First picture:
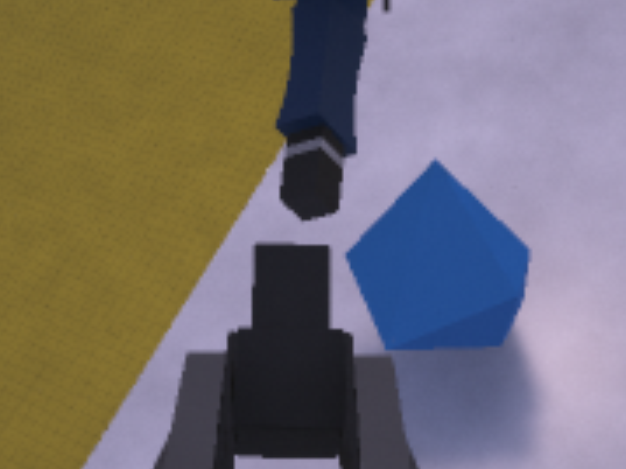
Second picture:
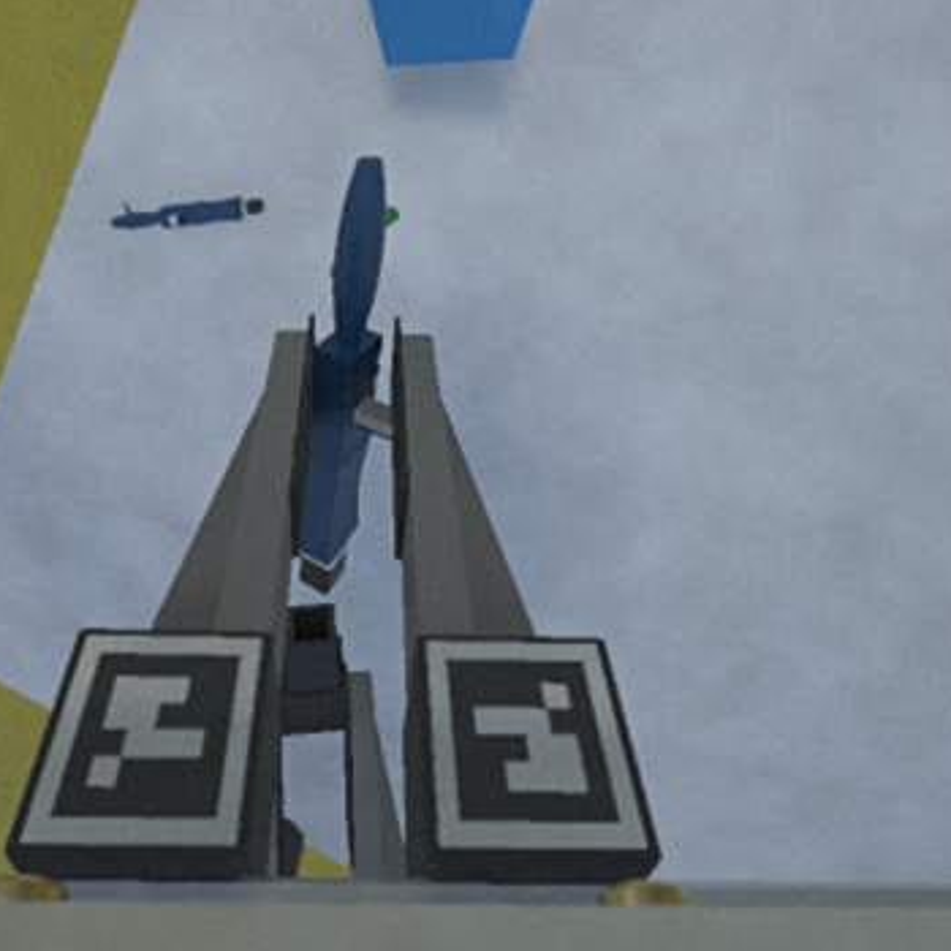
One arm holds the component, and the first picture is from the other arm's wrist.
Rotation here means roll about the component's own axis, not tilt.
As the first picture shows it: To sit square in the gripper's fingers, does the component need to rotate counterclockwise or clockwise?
clockwise

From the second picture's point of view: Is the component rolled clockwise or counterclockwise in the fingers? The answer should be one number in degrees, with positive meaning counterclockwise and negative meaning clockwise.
-29

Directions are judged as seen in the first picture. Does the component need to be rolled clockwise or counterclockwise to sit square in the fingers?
clockwise
